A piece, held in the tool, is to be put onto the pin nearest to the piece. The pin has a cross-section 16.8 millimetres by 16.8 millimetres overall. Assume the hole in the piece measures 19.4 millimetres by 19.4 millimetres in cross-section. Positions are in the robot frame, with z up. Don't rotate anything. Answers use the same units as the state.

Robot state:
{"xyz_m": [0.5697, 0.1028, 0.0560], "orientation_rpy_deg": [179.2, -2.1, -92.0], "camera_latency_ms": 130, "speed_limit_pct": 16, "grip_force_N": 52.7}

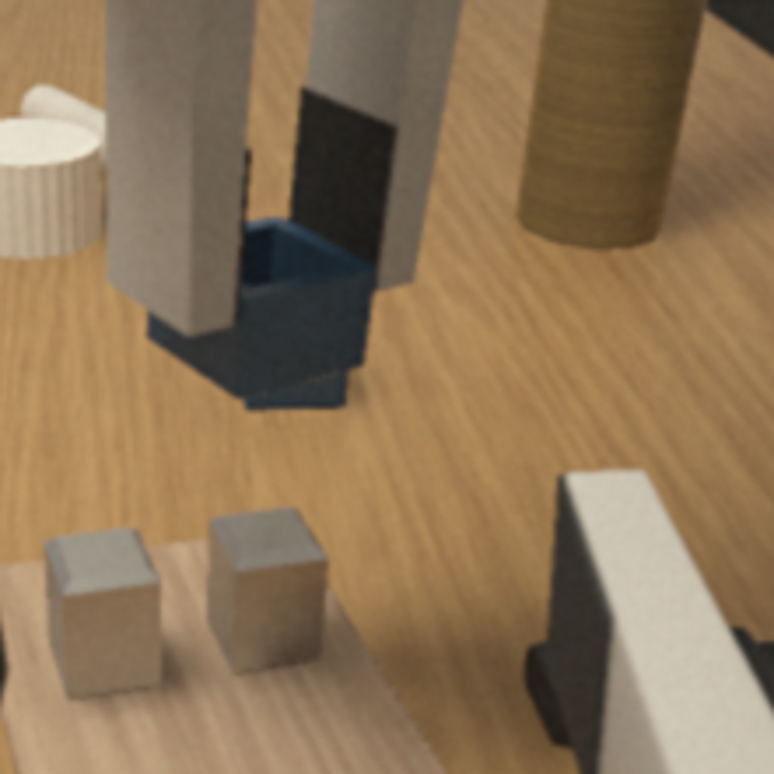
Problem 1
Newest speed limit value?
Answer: 16%
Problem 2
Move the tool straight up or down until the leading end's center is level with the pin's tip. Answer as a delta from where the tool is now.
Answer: [0.0000, 0.0000, -0.0365]
